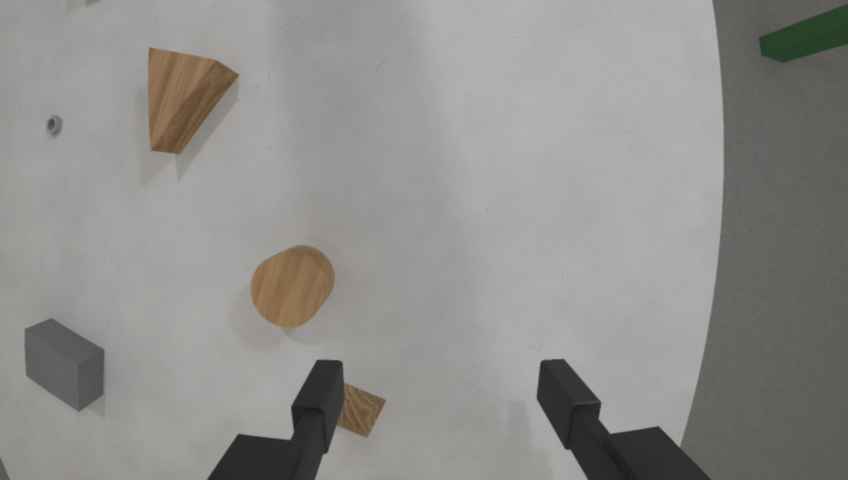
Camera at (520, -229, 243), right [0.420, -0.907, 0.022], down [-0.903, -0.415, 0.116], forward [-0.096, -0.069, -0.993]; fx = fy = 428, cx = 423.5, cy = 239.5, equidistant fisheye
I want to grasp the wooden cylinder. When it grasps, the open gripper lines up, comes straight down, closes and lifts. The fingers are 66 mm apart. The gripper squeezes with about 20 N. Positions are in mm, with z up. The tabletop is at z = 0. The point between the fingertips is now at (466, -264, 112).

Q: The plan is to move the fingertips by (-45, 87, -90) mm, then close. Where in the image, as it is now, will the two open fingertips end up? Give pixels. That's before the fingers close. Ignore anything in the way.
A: (206, 311) and (313, 317)

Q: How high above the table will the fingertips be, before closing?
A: 22 mm

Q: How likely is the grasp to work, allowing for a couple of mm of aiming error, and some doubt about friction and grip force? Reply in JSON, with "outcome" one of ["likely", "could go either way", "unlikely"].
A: {"outcome": "unlikely"}

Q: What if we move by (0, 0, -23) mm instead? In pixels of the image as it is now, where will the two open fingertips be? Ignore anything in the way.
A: (353, 355) and (522, 355)

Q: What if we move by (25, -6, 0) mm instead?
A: (388, 326) and (584, 323)

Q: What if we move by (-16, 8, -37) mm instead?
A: (326, 367) and (481, 369)

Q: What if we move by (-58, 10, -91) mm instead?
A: (316, 386) and (430, 389)

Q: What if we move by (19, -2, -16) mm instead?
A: (375, 323) and (554, 322)

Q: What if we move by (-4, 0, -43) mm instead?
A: (356, 346) and (507, 346)

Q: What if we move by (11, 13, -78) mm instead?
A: (352, 286) and (483, 287)

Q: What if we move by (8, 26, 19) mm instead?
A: (263, 350) and (493, 355)
